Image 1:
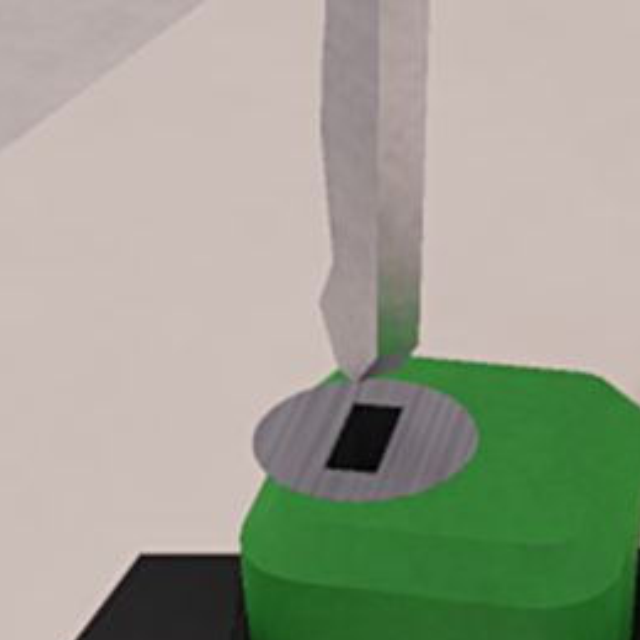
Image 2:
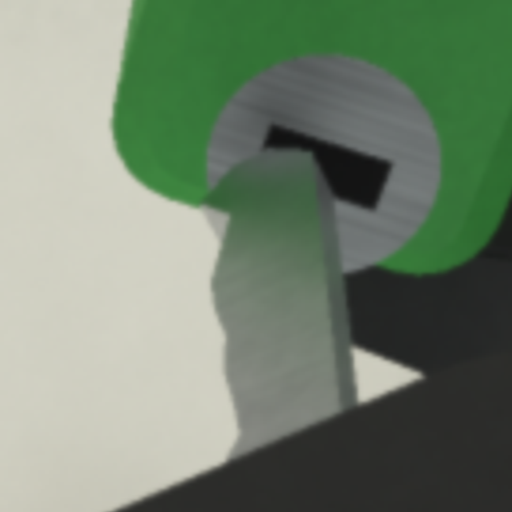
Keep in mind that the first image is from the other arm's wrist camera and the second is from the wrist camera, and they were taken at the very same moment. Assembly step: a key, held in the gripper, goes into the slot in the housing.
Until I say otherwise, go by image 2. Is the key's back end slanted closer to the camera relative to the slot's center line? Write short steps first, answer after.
If it were straight, the key would be seen about 25° from end-on
It's seen about 22° from end-on
Its back end leans 25 - 22 = 3° closer to the camera, so its tip points farther from the camera
=> yes
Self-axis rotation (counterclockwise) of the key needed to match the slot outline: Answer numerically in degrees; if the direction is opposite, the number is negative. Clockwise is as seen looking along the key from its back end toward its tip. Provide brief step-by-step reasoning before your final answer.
Across its tip, its midline runs from (245, 186) to (279, 170)
Matched to the slot, that would run from (244, 173) to (280, 184)
So it's rolled about 43° counterclockwise
=> -43
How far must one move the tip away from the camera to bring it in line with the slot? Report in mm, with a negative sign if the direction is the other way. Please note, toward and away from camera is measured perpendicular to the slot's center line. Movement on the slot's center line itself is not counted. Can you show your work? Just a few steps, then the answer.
Image 2: tip at (262, 178), slot at (323, 167)
Image 1: tip at (366, 368), slot at (364, 437)
Let g be the gap along the axis, d the offset away from image 2's camera, and s the offset to the right in image 2
s ≈ -3.3 mm
In image 2 it looks 0.6 mm out along the axis: 0.42 g + 0.91 d + 0.02 s = 0.6
In image 1 it looks 3.9 mm out along the axis: 0.84 g - 0.01 d - 0.54 s = 3.9
Solving: g = 2.5 mm, d = -0.4 mm
=> 0.4
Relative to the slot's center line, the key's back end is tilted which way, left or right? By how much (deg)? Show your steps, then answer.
Tip at (262, 178)
30 mm back along its center line: (280, 444)
If it were straight, that would be at (243, 469)
The difference has a component of 36.4 px right
At about 22.53 px/mm, that's 36.4 / 22.53 = 1.6 mm
Its back end leans asin(1.6 / 30) = 3° that way, so its tip points left
=> 3 degrees right
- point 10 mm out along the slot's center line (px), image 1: (356, 276)
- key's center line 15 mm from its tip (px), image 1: (368, 116)
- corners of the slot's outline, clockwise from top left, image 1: (353, 402), (404, 407), (376, 475), (323, 469)
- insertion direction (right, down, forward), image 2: [0.05, -0.60, 0.80]
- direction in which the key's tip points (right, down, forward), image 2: [-0.01, -0.57, 0.82]
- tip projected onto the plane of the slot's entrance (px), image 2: (263, 158)
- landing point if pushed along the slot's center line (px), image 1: (368, 407)
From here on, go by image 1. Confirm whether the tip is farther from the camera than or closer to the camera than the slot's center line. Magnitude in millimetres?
3.3 mm farther
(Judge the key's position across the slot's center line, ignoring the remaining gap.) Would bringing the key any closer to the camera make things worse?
No
